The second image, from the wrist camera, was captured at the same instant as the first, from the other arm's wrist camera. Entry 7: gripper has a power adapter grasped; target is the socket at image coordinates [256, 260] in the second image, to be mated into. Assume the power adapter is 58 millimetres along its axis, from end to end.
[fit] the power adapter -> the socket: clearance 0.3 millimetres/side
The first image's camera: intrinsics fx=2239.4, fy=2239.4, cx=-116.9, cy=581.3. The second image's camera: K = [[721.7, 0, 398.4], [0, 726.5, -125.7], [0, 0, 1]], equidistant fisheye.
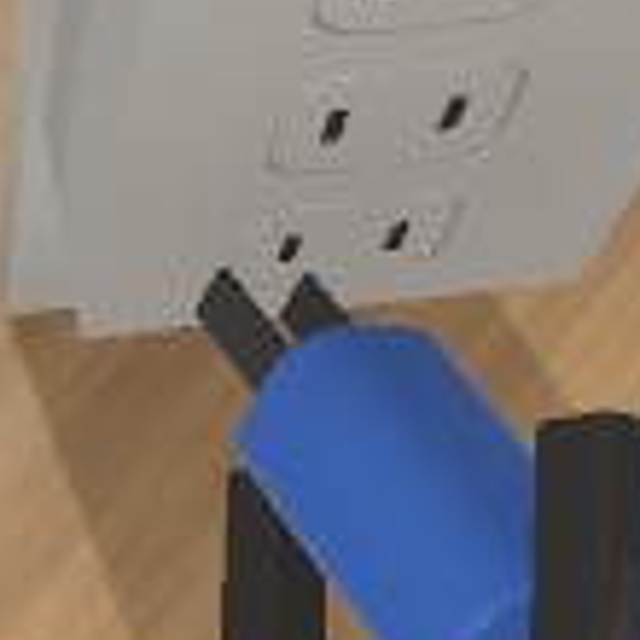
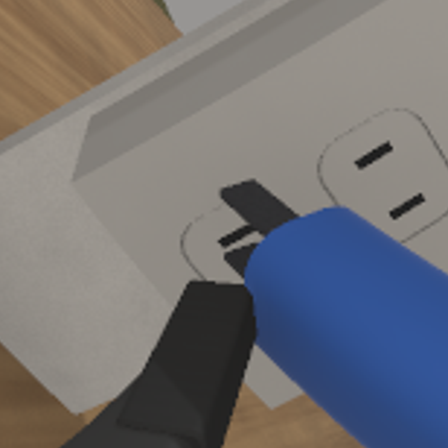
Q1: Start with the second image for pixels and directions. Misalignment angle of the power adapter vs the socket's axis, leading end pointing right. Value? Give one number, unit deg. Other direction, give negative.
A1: -25

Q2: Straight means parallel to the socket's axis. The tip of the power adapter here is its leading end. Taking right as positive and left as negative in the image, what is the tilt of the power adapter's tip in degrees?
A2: -25°

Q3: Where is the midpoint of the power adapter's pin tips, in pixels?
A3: (237, 219)

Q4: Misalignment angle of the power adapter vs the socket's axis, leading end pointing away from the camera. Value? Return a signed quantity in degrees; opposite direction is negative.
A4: -8

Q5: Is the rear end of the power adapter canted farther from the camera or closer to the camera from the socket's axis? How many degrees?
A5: 8° farther

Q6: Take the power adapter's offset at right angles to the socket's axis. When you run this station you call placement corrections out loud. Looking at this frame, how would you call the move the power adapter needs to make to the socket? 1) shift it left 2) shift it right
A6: 2

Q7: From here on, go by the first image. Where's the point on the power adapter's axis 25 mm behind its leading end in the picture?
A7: (365, 435)

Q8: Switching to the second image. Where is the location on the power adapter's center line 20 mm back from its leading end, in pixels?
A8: (310, 283)

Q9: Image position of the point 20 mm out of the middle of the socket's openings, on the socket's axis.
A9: (271, 328)

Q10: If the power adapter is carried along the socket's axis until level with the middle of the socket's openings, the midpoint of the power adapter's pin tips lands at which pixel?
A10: (234, 200)

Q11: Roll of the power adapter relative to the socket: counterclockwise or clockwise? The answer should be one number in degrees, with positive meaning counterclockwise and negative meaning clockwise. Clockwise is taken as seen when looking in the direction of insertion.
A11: -29

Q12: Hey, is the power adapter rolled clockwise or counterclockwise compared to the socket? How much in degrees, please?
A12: 29° clockwise

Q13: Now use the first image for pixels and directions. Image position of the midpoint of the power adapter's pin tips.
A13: (252, 290)

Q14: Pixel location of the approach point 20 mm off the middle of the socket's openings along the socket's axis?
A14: (376, 398)

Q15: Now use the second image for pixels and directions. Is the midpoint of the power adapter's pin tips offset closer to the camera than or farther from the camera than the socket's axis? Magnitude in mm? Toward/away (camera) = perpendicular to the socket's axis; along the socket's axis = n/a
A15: 13 mm closer

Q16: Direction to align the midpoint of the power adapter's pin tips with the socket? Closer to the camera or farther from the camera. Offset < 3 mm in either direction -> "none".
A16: Farther

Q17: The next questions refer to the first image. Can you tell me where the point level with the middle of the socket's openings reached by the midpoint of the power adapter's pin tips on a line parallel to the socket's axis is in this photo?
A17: (242, 241)

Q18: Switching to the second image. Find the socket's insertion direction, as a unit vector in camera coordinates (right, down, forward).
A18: [-0.28, -0.05, 0.96]

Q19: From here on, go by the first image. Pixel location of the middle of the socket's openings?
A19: (343, 242)

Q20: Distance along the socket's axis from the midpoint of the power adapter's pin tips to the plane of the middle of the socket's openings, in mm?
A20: 6 mm

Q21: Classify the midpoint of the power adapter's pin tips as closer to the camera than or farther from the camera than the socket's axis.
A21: Closer

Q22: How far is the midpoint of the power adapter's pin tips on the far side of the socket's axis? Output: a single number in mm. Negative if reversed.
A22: -6
